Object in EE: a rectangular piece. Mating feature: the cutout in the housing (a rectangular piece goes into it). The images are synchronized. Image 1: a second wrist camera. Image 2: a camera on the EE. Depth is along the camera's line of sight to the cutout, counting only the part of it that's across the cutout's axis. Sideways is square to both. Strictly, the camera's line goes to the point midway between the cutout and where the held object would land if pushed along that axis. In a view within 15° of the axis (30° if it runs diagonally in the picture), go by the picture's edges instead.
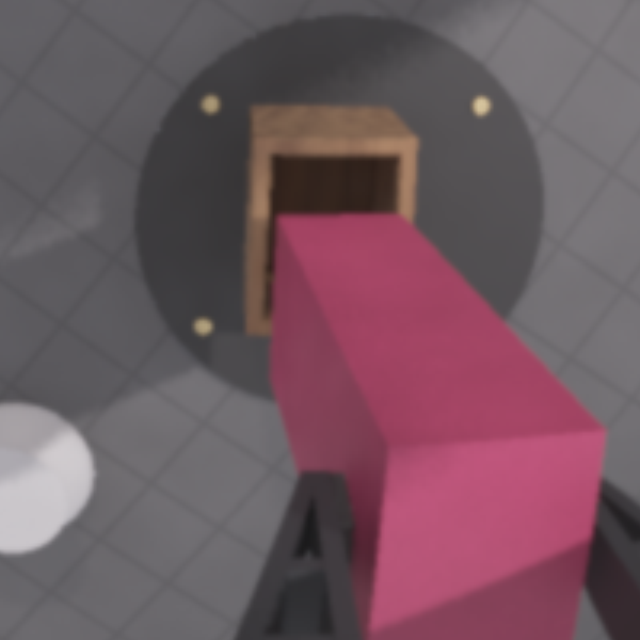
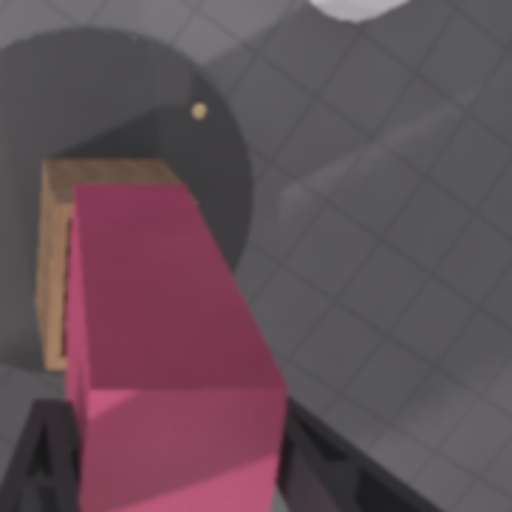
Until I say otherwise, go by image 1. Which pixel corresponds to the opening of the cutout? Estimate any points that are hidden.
[332, 239]
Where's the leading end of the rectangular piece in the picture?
[335, 296]
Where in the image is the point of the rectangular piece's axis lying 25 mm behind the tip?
[355, 333]
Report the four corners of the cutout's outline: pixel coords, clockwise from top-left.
[271, 154], [400, 155], [390, 320], [263, 320]
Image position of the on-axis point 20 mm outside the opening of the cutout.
[340, 264]
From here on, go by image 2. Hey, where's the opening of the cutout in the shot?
[121, 288]
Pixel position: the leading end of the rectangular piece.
[124, 255]
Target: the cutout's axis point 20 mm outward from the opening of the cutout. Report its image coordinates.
[132, 316]
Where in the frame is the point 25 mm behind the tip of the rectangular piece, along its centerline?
[132, 288]
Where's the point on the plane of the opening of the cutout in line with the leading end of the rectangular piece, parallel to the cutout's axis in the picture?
[121, 247]
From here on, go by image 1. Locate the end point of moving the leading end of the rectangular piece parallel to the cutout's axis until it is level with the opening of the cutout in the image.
[333, 287]
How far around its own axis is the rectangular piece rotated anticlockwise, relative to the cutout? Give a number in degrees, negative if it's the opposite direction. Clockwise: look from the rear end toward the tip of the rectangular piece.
0
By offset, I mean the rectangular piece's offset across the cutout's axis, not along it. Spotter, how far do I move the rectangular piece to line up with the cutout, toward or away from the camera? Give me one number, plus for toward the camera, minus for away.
+11 mm
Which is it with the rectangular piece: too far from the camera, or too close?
Too far from the camera, 11 mm.
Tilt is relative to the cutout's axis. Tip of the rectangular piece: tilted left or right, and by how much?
Left by 4°
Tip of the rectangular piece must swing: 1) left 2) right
2
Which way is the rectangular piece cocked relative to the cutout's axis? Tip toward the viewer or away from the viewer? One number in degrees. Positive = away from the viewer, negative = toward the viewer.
-1
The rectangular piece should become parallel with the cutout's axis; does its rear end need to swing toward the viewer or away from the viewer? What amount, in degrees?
1° toward
